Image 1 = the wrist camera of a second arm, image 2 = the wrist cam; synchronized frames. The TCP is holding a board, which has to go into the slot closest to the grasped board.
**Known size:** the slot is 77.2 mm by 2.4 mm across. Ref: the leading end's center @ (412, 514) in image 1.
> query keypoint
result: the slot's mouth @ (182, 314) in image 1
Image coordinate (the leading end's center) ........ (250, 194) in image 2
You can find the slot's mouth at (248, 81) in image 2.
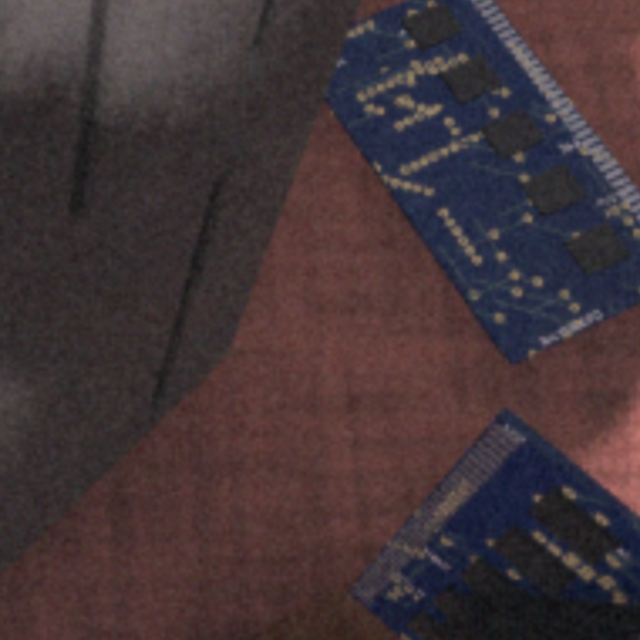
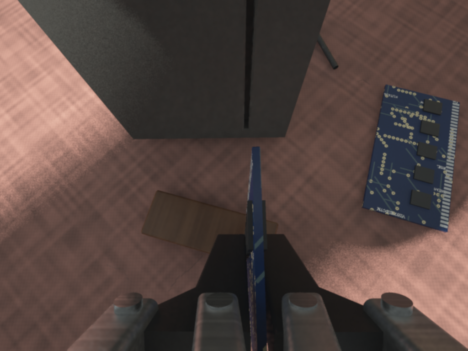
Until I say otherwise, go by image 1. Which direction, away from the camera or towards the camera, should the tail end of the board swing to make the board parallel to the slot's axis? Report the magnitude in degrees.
0 degrees
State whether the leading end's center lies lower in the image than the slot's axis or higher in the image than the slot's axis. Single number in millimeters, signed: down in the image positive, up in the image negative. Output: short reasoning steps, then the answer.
Leading end at (412, 514), slot at (182, 314)
Gap along the axis ≈ 42.9 mm
Pushed straight in, it lands at (182, 315)
Its miss has a component of 0.9 px down in the image
Scale that way ≈ 6.94 px/mm
Offset = 0.9 / 6.94 = 0.1 mm
Final answer: 0.1
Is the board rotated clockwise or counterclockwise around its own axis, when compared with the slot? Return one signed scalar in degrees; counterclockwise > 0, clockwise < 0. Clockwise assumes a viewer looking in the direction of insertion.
0
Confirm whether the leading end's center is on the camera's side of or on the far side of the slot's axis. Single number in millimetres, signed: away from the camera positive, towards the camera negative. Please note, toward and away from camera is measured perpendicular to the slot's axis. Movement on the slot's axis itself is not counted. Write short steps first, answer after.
Image 1: leading end at (412, 514), slot at (182, 314)
Image 2: leading end at (250, 194), slot at (248, 81)
Let g be the gap along the axis, d the offset away from image 1's camera, and s the offset downward in image 1
s ≈ 0.1 mm
In image 1 it looks 42.0 mm out along the axis: 0.98 g + 0.21 d = 42.0
In image 2 it looks 34.8 mm out along the axis: 0.81 g + 0.55 d + 0.22 s = 34.8
Solving: g = 42.8 mm, d = 0.2 mm
Final answer: 0.2
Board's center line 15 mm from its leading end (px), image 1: (499, 588)
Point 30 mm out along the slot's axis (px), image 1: (341, 451)
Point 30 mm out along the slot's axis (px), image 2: (249, 156)
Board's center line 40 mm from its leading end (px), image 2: (253, 332)
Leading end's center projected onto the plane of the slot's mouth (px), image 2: (248, 82)
